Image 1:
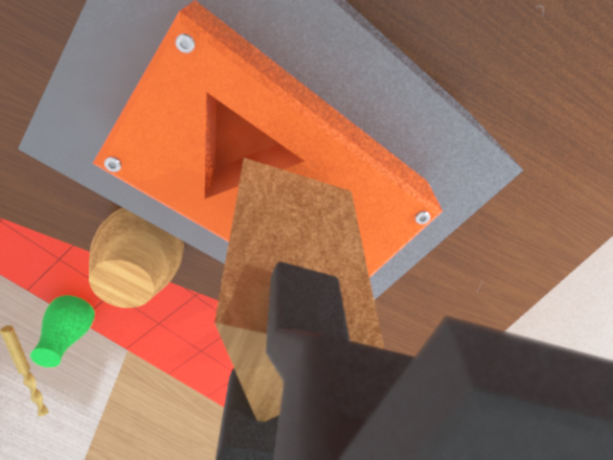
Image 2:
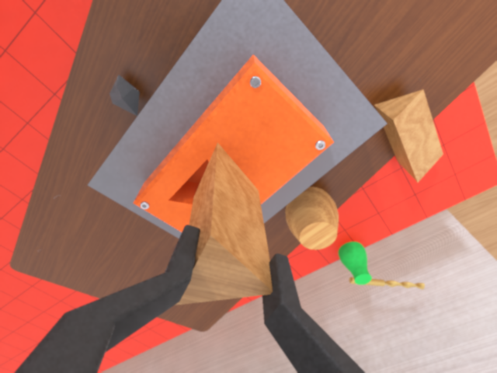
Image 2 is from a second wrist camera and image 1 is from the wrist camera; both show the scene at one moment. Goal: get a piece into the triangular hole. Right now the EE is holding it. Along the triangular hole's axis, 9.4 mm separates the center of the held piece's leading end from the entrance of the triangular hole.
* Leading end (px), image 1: (288, 201)
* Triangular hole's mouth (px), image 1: (239, 153)
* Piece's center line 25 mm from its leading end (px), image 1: (288, 251)
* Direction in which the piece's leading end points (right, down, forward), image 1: [-0.03, -0.59, 0.81]
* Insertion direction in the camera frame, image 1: [-0.02, -0.55, 0.83]
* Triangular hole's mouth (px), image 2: (202, 191)
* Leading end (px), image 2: (223, 178)
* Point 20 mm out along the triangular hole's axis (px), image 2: (197, 213)
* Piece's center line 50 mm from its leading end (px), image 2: (221, 250)
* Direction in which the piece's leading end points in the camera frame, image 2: [-0.07, -0.55, 0.83]
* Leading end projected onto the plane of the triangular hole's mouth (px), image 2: (224, 168)
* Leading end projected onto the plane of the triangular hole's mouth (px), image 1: (288, 186)

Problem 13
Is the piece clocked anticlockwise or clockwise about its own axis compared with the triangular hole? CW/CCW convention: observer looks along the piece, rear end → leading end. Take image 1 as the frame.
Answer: Anticlockwise

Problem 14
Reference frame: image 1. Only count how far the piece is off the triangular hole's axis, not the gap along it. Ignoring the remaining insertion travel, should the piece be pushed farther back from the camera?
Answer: No.

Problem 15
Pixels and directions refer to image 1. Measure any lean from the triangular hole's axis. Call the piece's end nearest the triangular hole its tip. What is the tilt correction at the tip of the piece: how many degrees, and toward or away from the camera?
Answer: 2° away from the camera

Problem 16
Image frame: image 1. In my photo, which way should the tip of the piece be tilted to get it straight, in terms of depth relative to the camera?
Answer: Away from the camera

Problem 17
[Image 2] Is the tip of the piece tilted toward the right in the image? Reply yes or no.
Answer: no

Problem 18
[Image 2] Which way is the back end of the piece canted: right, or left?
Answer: It's canted right.
